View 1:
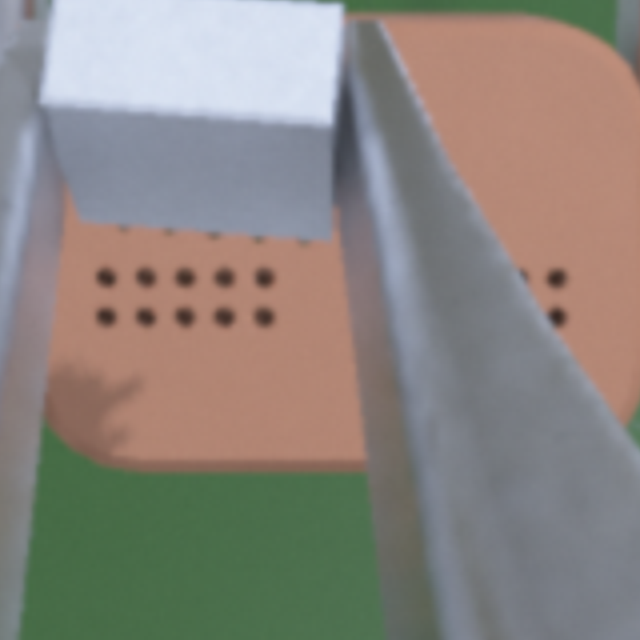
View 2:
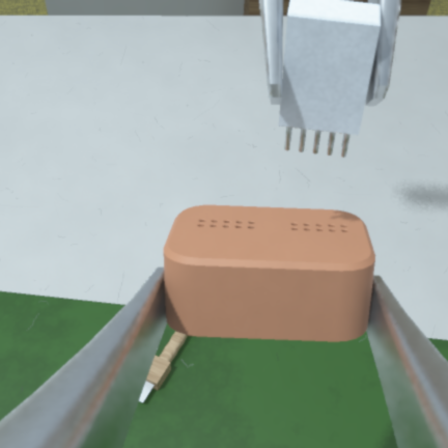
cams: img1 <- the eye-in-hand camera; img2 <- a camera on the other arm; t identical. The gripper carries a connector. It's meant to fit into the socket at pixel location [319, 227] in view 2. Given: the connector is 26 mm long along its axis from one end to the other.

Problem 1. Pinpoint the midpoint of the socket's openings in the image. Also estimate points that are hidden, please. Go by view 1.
[184, 298]
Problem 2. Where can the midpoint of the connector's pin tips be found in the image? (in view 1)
[216, 210]
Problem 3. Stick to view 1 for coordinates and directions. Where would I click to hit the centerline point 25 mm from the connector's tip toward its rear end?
[191, 60]
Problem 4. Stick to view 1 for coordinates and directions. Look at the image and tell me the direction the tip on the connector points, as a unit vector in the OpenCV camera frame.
[0.02, 0.33, 0.94]
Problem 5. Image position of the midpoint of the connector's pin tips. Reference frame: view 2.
[315, 147]
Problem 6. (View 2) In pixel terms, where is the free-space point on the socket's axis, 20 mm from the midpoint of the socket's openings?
[326, 129]
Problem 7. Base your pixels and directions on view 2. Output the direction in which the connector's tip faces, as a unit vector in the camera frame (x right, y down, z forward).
[-0.06, 0.65, 0.76]
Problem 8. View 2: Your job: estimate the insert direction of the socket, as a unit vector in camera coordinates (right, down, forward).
[-0.03, 0.89, 0.45]
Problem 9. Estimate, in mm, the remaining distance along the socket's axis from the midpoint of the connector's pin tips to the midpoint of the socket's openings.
19 mm
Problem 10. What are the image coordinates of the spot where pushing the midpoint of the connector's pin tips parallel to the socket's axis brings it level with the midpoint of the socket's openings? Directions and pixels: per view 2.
[309, 242]
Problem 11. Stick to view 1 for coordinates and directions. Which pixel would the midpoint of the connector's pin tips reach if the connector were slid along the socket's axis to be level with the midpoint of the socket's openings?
[222, 176]
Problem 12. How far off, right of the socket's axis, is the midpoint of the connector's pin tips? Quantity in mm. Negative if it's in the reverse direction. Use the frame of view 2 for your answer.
-2
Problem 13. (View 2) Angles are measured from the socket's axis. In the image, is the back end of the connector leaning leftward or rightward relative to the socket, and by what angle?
Rightward, 3°
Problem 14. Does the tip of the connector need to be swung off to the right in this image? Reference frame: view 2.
Yes.
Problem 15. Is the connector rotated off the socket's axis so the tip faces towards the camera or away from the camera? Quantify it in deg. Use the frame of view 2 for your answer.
away, 23°
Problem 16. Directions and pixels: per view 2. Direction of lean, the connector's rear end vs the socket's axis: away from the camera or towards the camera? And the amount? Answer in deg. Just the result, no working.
towards, 23°
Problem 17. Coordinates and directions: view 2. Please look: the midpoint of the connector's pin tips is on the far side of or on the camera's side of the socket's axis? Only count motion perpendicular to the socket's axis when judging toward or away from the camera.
camera's side
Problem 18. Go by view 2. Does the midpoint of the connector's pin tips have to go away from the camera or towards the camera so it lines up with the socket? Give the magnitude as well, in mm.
away, 8 mm
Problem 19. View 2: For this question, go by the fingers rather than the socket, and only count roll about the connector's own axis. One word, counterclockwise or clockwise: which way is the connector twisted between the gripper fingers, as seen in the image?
clockwise
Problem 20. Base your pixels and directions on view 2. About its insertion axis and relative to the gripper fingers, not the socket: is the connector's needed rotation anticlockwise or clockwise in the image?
anticlockwise
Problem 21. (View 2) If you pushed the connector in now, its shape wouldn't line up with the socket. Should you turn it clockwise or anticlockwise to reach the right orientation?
Turn it anticlockwise.
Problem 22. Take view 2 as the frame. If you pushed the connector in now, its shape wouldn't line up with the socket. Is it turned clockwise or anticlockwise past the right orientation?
It's turned clockwise past it.
